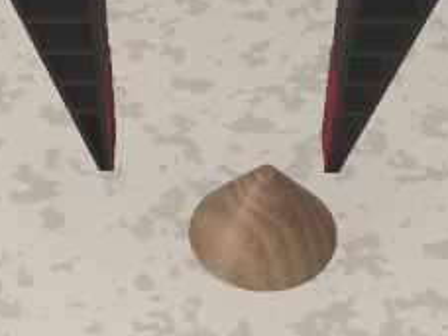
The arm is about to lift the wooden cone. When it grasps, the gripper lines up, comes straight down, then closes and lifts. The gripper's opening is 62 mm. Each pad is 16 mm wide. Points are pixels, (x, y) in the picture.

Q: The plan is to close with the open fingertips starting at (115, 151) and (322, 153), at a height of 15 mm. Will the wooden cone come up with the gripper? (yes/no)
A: no
